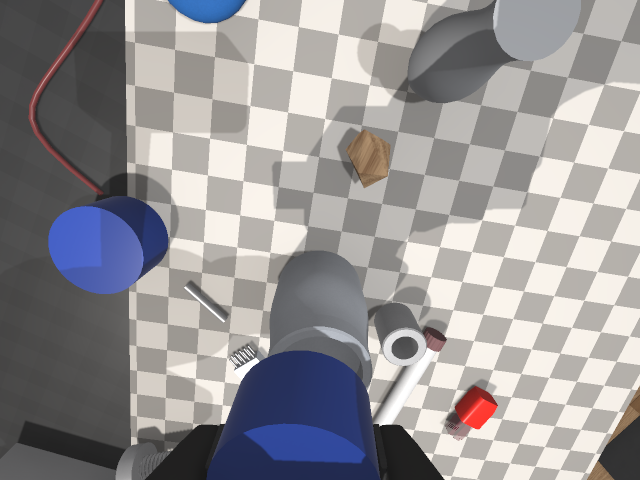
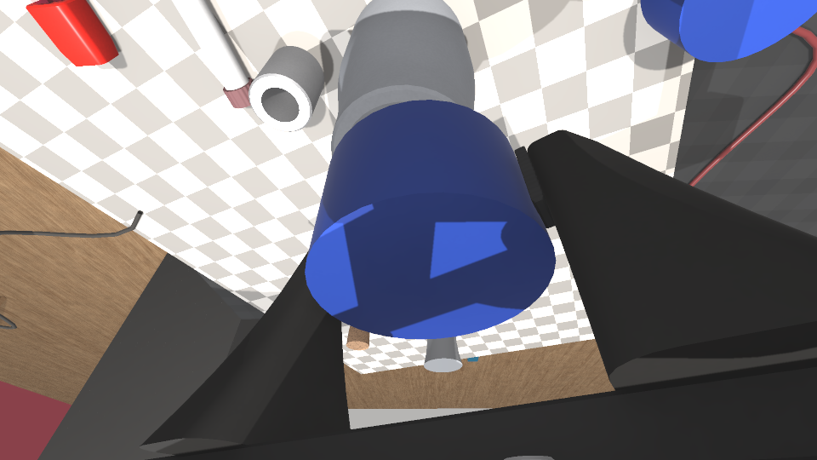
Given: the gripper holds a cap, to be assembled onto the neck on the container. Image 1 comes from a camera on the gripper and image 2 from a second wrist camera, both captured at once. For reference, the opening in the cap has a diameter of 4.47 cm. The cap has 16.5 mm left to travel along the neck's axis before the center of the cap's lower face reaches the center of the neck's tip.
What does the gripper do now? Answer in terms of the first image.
Swing the cap's back end 2 degrees right, pivoting on its leading end. Shift the cap 5.6 mm right. Then push it straight on.
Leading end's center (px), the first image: [302, 406]
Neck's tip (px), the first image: [318, 374]
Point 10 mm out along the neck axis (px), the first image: [318, 393]
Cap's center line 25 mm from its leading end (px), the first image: [295, 476]
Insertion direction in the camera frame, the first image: [0.00, -0.30, 0.95]
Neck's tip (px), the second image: [404, 159]
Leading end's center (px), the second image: [422, 188]
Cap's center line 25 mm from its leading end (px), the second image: [428, 267]
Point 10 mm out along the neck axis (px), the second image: [404, 181]
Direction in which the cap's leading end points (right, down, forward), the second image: [-0.02, -0.73, 0.69]
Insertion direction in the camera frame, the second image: [0.01, -0.74, 0.67]
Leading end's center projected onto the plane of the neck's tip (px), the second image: [421, 151]
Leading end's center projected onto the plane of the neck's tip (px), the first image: [304, 374]
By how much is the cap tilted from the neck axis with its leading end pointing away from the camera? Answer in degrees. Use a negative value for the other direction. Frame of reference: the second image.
1
